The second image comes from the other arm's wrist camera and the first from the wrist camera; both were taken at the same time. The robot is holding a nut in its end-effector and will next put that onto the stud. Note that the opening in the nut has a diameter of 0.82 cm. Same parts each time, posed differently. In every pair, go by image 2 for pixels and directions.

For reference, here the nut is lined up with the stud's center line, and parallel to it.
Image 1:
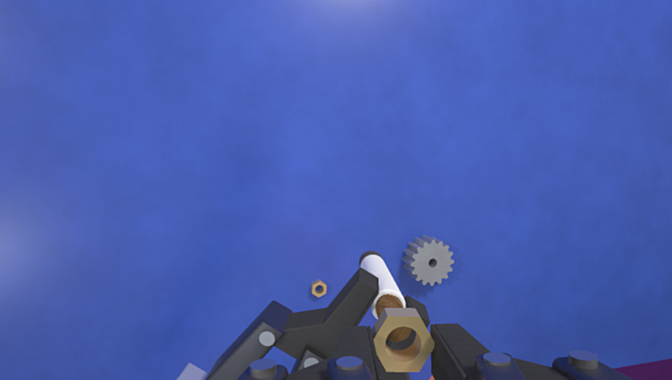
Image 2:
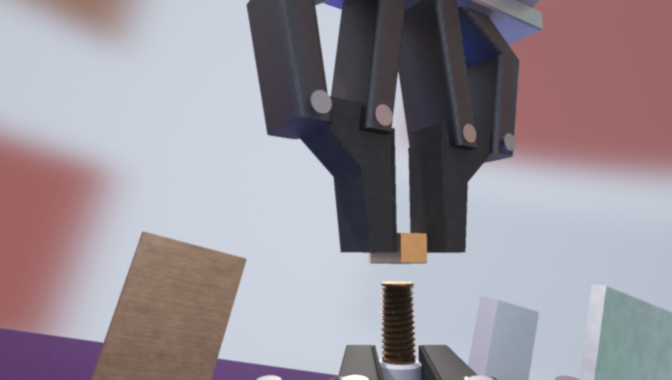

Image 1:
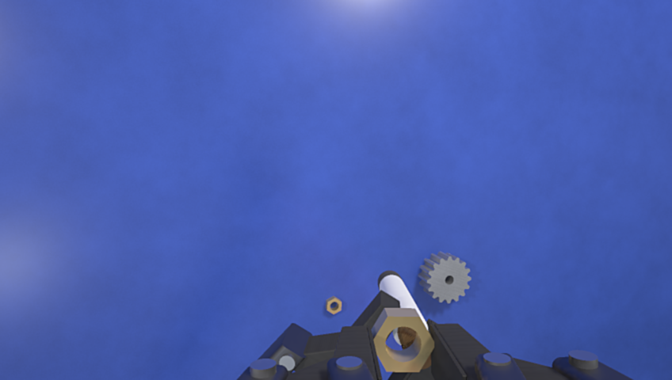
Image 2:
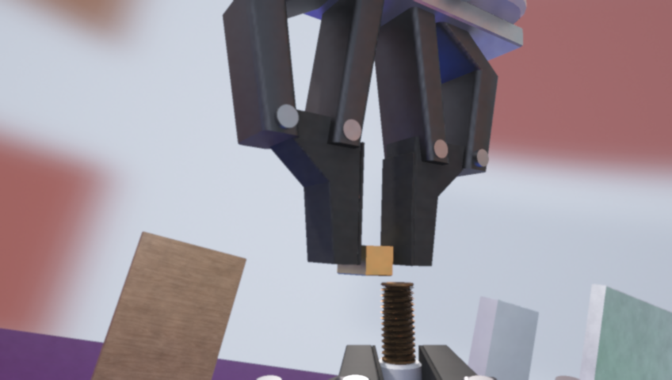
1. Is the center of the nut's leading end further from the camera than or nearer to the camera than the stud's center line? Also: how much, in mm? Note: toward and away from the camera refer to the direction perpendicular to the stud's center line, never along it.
1.3 mm further
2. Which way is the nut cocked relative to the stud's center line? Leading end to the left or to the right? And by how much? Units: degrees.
2 deg left
